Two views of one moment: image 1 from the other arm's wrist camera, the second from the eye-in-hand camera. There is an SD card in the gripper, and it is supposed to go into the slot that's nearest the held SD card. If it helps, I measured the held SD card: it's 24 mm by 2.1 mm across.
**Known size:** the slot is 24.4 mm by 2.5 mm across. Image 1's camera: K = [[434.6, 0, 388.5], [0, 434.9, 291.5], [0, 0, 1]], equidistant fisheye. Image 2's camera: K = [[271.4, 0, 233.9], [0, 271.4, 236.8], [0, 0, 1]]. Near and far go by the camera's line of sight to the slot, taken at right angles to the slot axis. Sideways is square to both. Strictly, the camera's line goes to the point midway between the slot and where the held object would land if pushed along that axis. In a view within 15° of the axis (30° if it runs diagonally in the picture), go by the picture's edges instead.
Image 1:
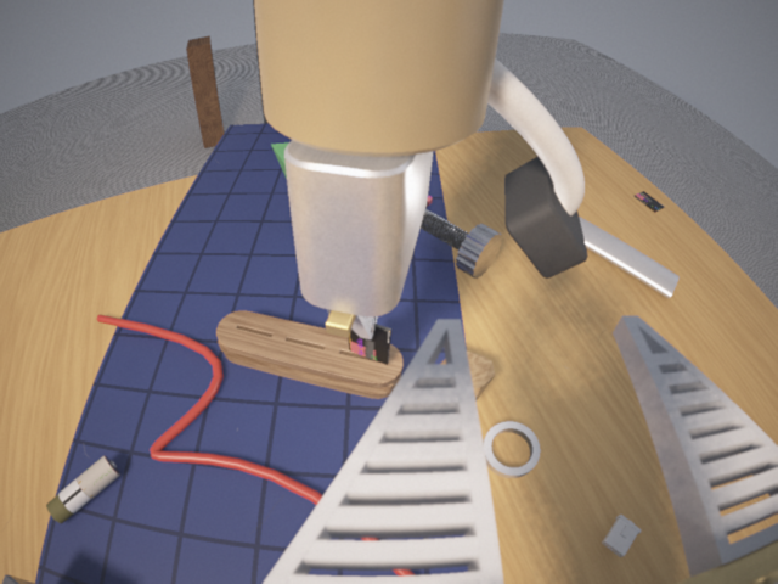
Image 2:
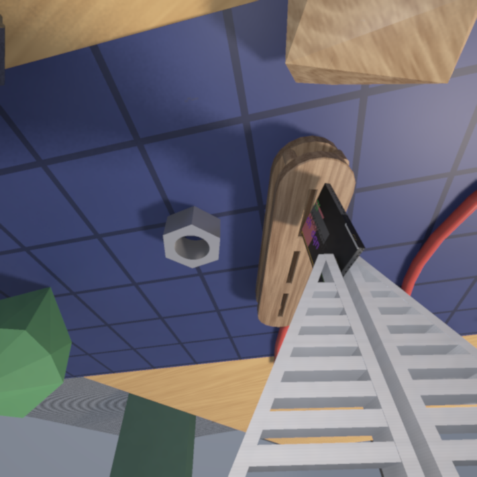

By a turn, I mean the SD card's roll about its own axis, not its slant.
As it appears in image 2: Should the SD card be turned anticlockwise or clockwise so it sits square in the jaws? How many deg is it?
anticlockwise, 10 degrees
